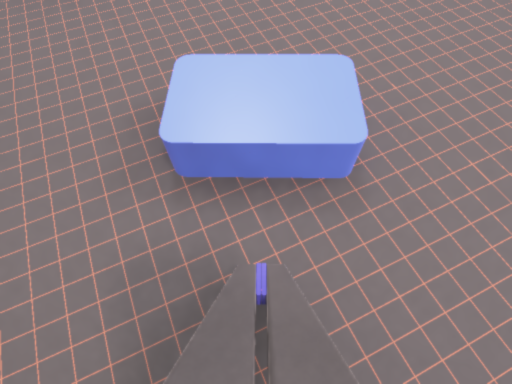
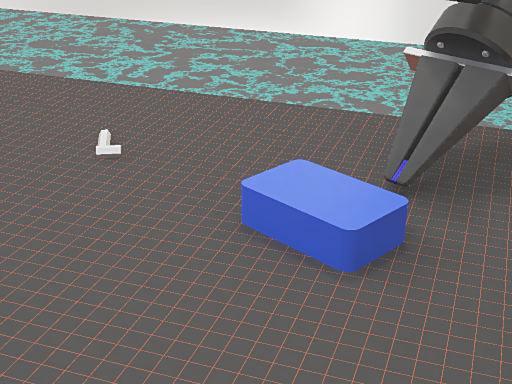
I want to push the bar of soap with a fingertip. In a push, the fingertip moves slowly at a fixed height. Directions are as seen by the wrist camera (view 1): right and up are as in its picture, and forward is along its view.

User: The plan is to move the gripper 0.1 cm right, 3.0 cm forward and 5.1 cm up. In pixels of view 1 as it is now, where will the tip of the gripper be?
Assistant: (261, 146)

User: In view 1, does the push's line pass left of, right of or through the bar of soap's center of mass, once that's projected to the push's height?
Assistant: Through it

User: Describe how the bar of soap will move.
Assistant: It slides along with almost no turn.

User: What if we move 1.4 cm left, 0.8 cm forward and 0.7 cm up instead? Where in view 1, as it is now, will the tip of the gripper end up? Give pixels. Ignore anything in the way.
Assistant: (225, 246)
